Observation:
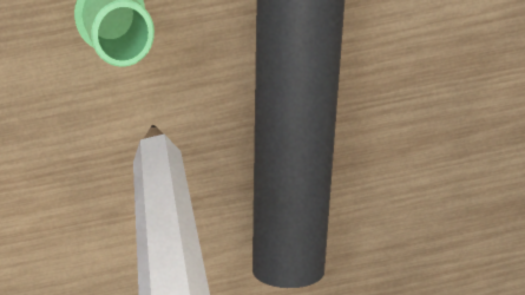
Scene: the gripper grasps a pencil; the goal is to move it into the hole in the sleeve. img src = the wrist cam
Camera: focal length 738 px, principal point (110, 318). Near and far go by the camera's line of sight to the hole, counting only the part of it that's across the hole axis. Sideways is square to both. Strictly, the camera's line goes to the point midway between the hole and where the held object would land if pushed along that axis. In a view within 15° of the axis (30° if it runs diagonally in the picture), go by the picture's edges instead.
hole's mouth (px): (123, 34)
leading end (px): (153, 126)
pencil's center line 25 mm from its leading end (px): (157, 163)
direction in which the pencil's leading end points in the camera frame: [0.01, -0.53, 0.85]
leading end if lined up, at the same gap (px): (126, 39)
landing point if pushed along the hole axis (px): (149, 119)
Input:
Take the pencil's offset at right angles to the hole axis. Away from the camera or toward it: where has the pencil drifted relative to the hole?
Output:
Away from it
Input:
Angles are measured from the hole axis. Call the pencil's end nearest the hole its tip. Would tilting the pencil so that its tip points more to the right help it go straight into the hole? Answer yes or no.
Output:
no
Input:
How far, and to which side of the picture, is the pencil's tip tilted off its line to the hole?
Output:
6° to the right
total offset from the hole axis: 22 mm
